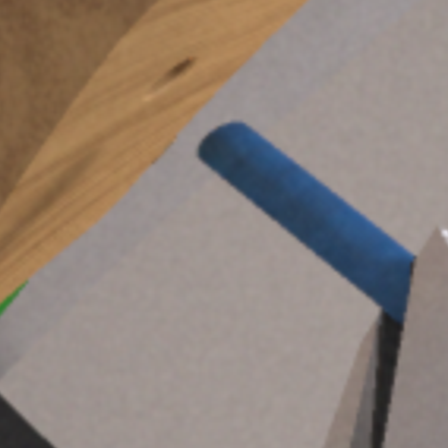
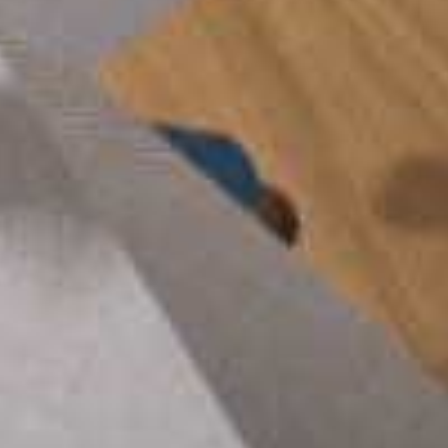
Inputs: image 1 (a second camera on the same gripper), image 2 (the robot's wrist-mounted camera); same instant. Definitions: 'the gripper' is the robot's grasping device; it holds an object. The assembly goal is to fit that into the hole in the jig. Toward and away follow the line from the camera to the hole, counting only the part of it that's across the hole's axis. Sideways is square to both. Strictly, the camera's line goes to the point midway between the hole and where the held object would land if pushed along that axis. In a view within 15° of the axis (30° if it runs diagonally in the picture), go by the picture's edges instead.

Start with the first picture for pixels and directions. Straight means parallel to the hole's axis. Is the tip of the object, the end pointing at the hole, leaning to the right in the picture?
No
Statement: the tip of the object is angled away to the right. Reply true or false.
false
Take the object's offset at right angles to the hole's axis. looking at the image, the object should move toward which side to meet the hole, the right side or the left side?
the right side
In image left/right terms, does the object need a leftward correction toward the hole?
No
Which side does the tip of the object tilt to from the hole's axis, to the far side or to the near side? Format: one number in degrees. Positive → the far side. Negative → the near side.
23
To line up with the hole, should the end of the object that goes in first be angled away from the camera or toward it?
toward
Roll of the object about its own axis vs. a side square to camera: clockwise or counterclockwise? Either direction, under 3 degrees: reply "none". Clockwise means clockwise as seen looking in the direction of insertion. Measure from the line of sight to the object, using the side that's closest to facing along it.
Counterclockwise
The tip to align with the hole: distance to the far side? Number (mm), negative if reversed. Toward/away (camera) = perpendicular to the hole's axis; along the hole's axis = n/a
0
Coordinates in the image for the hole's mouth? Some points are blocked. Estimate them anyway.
(170, 78)
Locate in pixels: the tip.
(220, 139)
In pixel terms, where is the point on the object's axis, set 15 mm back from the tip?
(312, 212)
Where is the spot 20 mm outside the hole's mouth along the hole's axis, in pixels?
(282, 197)
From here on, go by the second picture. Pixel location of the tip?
(231, 171)
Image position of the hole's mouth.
(268, 217)
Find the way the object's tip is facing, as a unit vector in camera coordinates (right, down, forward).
[0.77, 0.06, 0.63]
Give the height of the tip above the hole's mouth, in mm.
10
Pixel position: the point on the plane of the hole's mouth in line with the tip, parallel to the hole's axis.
(273, 213)
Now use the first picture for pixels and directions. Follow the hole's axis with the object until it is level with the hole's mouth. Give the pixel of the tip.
(167, 82)
